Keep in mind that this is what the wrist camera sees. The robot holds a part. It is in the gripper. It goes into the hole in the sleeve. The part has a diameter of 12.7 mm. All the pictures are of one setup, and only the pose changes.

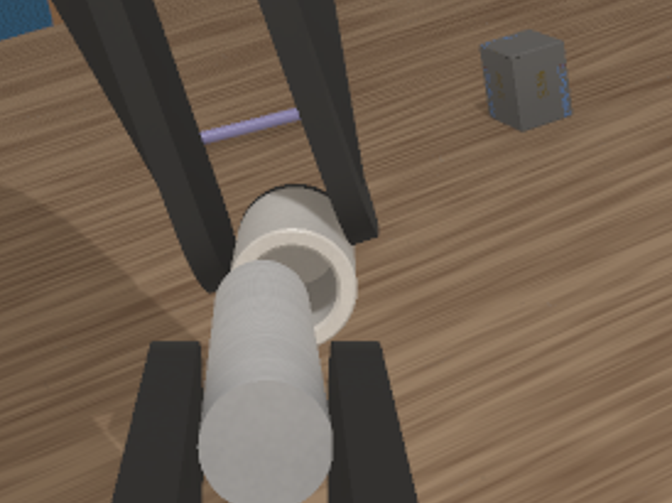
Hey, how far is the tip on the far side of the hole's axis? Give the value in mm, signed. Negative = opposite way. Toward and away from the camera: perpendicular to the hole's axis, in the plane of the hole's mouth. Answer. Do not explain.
-3
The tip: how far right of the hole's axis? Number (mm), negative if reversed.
-4
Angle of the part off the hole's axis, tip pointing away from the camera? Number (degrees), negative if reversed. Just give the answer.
8
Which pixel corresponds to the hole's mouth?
(292, 290)
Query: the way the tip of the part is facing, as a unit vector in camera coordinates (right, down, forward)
[-0.03, -0.09, 1.00]

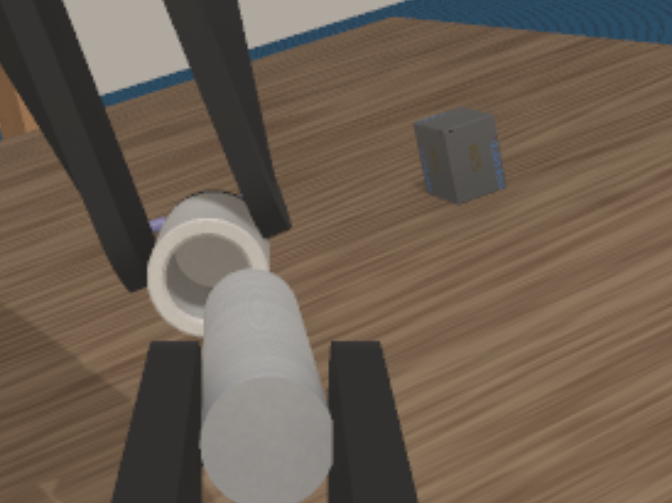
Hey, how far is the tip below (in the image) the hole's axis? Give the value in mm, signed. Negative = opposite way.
-2
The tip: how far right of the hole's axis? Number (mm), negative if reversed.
7
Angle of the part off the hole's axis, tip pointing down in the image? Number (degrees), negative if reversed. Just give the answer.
3
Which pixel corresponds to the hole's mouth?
(207, 278)
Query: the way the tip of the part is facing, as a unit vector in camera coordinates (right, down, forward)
[-0.06, -0.06, 1.00]

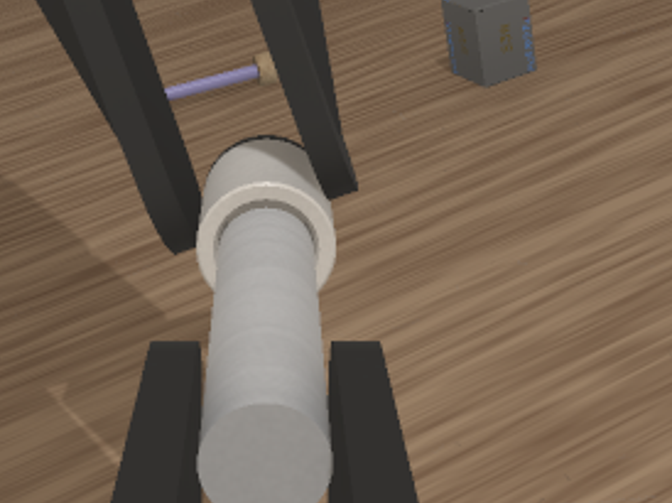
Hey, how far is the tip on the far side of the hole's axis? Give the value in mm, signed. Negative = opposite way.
0
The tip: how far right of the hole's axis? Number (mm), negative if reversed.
0
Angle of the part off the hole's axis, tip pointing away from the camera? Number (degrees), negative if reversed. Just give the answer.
0
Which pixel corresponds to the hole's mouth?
(266, 249)
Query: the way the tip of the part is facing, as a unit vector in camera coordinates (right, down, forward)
[-0.02, -0.25, 0.97]
